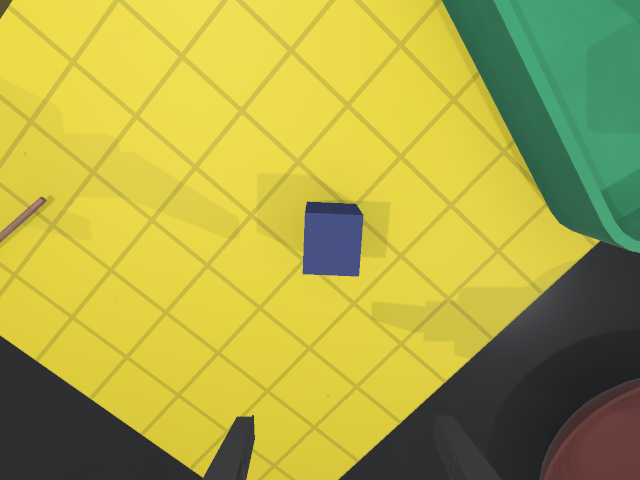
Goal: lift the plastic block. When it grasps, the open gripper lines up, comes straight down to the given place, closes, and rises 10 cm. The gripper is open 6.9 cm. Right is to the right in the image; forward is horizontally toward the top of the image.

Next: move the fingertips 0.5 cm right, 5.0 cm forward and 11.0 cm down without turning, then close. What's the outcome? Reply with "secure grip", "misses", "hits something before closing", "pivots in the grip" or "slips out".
secure grip

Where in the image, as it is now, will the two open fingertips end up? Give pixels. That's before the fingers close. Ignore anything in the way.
(286, 235) and (396, 235)

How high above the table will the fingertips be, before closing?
2.6 cm
